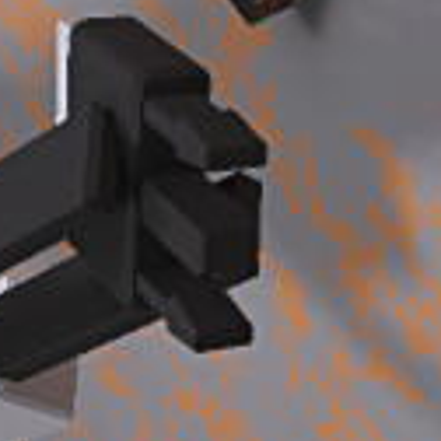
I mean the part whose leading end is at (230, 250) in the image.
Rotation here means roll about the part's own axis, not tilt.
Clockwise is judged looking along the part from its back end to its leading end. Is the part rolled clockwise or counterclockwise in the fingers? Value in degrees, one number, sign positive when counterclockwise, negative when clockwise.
-29
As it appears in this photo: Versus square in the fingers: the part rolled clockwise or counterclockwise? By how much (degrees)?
counterclockwise, 29 deg
